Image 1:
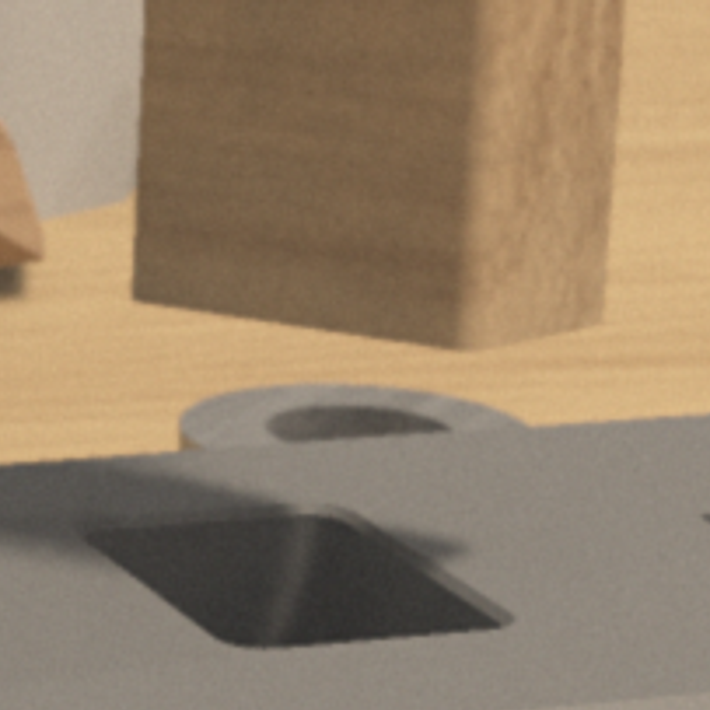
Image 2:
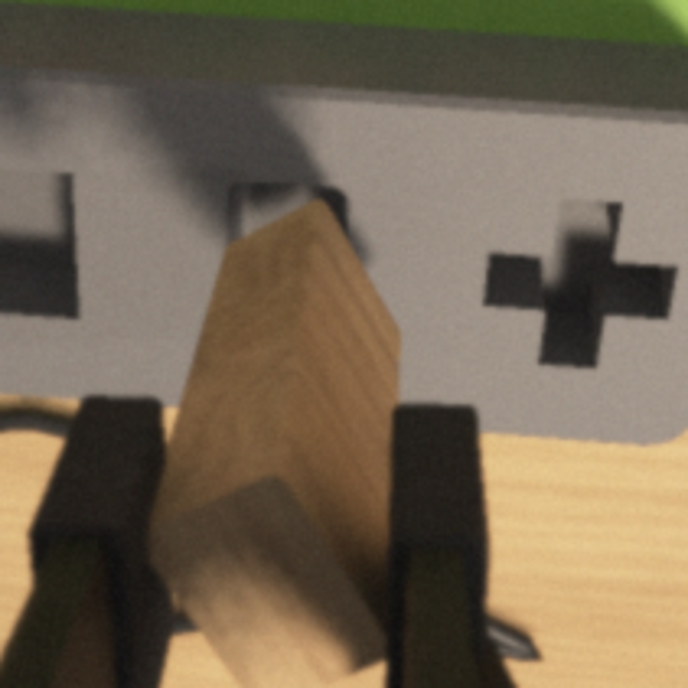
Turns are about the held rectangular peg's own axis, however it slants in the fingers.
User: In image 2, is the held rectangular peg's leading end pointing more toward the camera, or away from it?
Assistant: Away
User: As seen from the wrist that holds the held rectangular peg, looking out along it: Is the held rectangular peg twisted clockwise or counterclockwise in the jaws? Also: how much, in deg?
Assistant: Counterclockwise, 30°
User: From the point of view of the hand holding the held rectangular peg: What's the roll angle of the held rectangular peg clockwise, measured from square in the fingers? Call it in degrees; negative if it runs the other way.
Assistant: -30
